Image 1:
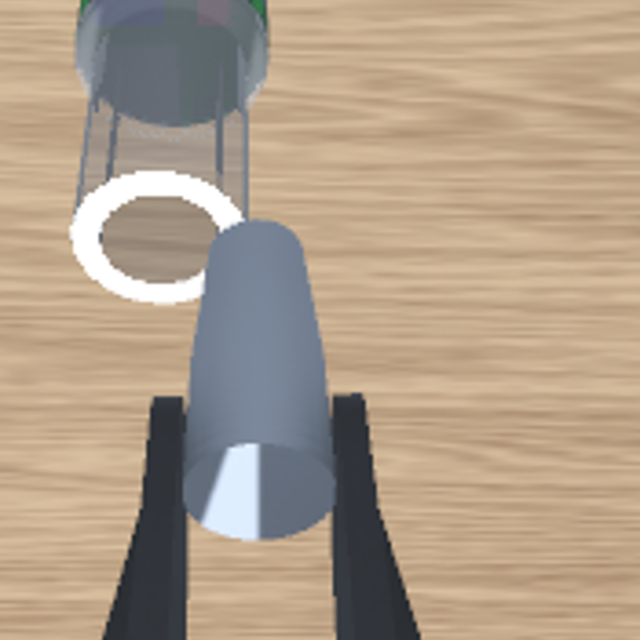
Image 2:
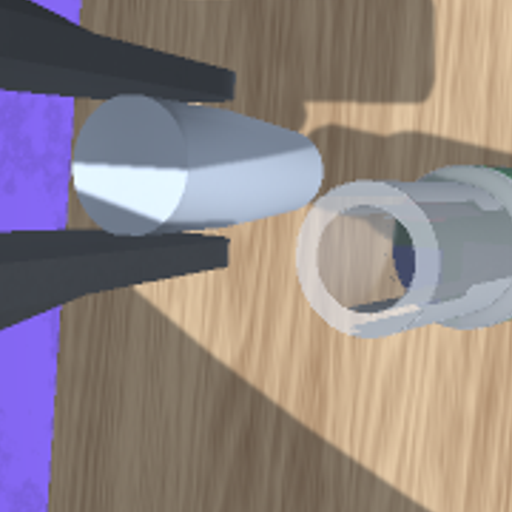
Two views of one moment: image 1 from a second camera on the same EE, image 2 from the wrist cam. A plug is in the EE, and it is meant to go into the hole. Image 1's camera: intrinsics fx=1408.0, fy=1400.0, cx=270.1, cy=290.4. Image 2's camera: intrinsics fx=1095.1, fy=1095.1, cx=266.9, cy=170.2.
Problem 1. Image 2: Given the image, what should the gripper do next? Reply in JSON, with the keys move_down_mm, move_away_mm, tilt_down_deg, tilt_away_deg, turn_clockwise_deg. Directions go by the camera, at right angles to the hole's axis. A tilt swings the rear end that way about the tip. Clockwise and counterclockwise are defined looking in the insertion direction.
{"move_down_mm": 12.7, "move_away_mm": -6.1, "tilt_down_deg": 0, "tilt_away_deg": 0, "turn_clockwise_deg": 0}
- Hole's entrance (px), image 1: [160, 240]
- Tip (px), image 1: [256, 254]
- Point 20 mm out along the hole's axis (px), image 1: [153, 353]
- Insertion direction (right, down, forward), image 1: [-0.02, -0.69, 0.72]
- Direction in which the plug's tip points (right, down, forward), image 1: [-0.02, -0.69, 0.72]
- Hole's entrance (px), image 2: [365, 259]
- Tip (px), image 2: [286, 171]
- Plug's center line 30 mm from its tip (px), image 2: [159, 166]
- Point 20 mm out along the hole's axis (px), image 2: [298, 267]
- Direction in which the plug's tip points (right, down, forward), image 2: [0.50, 0.02, 0.87]
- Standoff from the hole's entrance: 11 mm
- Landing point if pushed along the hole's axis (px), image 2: [322, 172]
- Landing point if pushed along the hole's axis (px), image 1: [255, 195]
